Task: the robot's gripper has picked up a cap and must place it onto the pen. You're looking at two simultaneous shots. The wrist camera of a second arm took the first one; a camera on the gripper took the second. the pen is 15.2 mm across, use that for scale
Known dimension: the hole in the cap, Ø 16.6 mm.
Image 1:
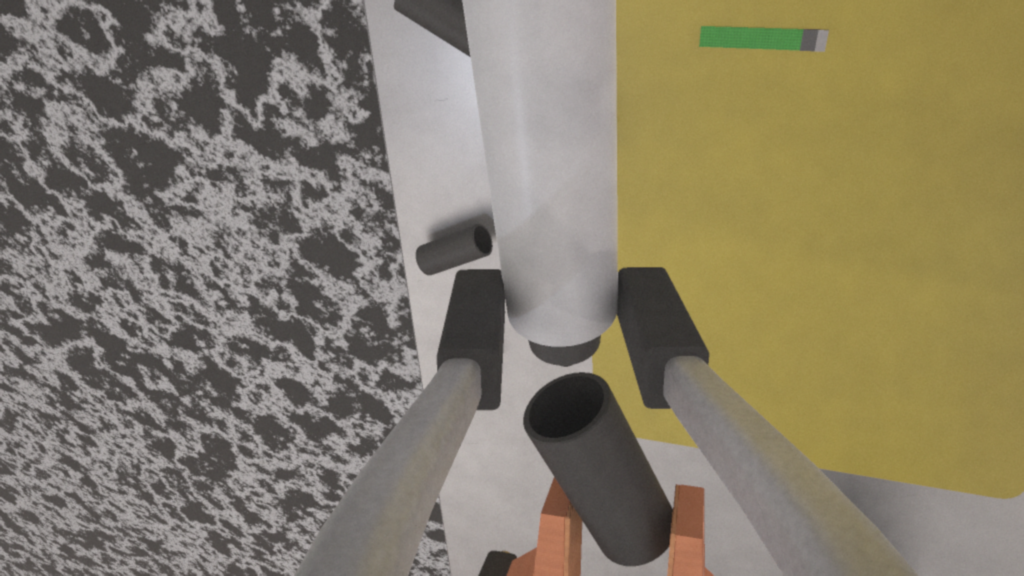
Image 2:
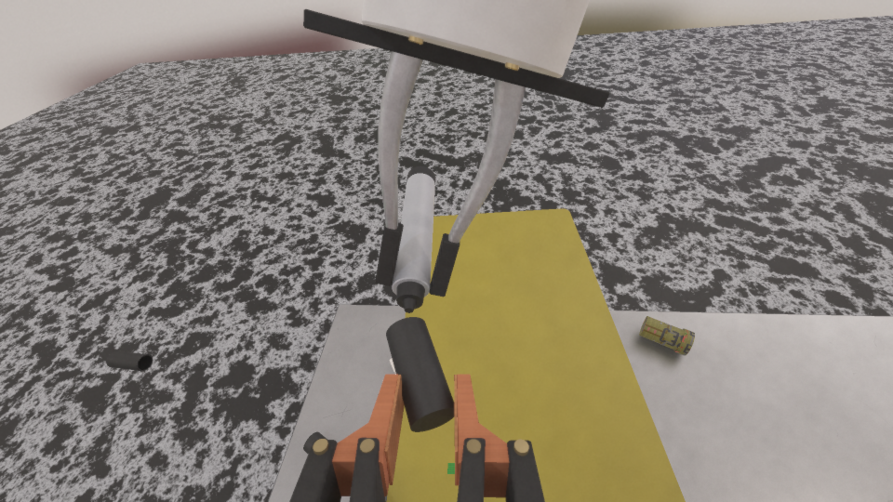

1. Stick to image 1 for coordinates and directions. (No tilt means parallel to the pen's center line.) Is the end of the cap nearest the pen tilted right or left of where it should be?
left
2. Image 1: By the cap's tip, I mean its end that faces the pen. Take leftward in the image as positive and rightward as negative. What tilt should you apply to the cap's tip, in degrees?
-19°
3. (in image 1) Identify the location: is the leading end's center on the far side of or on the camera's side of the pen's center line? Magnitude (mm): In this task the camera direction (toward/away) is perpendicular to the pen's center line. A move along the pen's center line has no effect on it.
camera's side, 2.1 mm
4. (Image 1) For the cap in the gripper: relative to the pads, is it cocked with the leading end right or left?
left
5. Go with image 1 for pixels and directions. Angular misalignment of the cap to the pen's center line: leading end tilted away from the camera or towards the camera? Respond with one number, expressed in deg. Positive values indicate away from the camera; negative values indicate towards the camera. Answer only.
6
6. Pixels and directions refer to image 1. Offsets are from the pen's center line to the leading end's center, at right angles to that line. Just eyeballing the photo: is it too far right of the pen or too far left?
It's too far left.
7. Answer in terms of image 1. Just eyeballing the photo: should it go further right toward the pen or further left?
It should go further right.
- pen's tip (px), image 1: [566, 358]
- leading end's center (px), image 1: [565, 405]
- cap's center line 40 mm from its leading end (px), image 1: [631, 519]
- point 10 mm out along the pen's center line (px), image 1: [568, 392]
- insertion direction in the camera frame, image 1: [-0.10, -0.75, -0.66]
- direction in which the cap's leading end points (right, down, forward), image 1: [-0.42, -0.74, -0.52]
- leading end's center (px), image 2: [405, 329]
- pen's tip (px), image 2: [408, 310]
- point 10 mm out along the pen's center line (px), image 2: [407, 328]
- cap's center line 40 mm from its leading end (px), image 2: [431, 411]
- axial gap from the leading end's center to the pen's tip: 11.8 mm
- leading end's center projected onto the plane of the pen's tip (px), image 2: [408, 308]
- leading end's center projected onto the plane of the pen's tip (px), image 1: [562, 366]
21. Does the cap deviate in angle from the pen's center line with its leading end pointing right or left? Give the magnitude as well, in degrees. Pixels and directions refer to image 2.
left, 20°
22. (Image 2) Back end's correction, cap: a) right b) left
b
